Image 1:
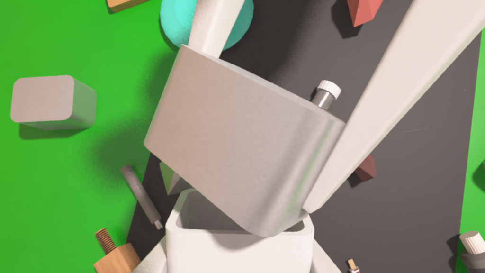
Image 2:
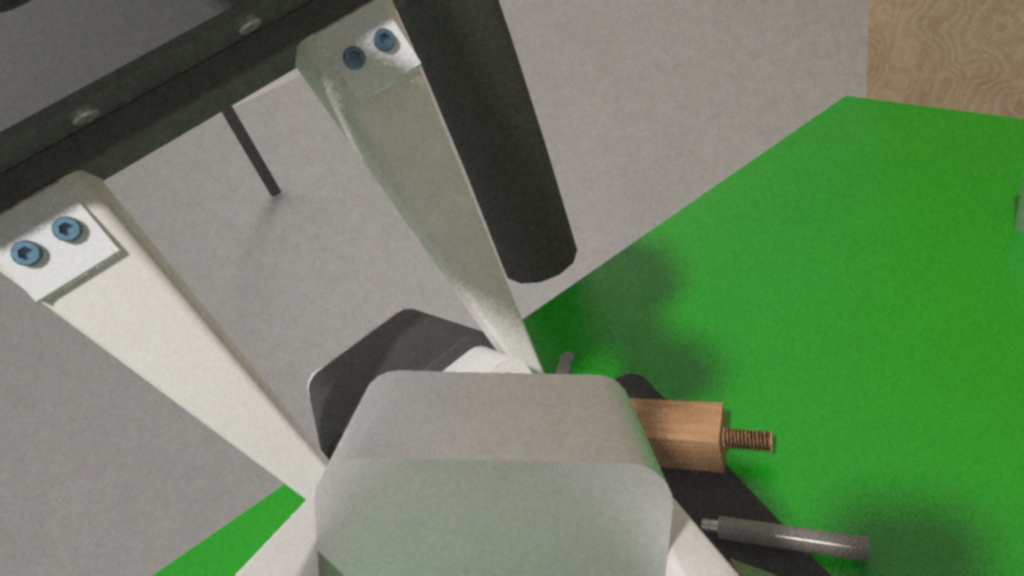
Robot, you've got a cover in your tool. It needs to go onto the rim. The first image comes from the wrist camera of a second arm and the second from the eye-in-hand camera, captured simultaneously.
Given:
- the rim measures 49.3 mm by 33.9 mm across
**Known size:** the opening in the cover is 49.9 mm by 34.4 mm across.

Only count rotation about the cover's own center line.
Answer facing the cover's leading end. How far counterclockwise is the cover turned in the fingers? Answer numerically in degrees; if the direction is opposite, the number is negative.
0.0
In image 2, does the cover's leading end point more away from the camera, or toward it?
Away
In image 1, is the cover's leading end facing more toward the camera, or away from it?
Away
